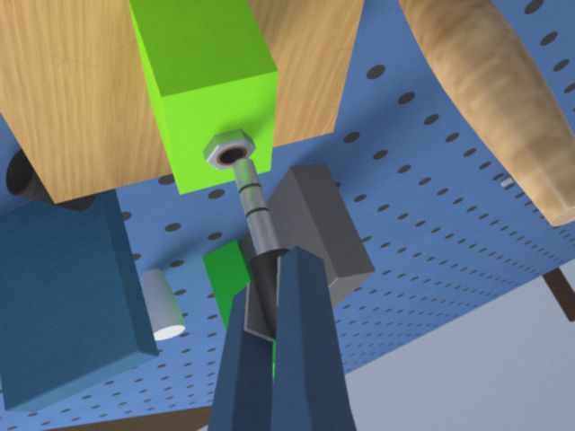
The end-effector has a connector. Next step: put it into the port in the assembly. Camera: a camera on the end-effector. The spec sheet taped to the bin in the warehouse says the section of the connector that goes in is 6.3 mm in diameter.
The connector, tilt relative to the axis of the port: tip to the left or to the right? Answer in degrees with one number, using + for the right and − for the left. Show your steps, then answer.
Tip at (241, 161)
30 mm back along its center line: (270, 258)
If it were straight, that would be at (277, 254)
The difference has a component of 8.0 px to the left
At about 3.87 px/mm, that's 8.0 / 3.87 = 2.1 mm
Its tail end leans asin(2.1 / 30) = 4° that way, so its tip points to the right
So: 4
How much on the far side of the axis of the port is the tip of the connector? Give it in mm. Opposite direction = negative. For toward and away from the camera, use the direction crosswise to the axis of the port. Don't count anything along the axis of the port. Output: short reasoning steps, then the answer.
Tip at (241, 161), port at (231, 155)
Gap along the axis ≈ 1.4 mm
Pushed straight in, it lands at (240, 157)
Its miss has a component of 4.9 px further from the camera
Scale that way ≈ 1.94 px/mm
Offset = 4.9 / 1.94 = 2.5 mm
So: 2.5
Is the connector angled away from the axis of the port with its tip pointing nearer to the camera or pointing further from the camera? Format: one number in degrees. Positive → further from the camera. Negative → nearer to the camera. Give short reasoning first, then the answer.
If it were straight, the connector would be seen about 58° from end-on
It's seen about 60° from end-on
Its tail end leans 60 - 58 = 2° further from the camera, so its tip points nearer to the camera
So: -2
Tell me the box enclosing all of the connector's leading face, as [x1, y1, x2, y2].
[234, 157, 249, 166]
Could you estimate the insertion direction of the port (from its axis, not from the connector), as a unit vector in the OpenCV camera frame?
[-0.35, -0.84, 0.41]
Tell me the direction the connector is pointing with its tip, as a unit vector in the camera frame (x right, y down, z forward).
[-0.29, -0.87, 0.39]
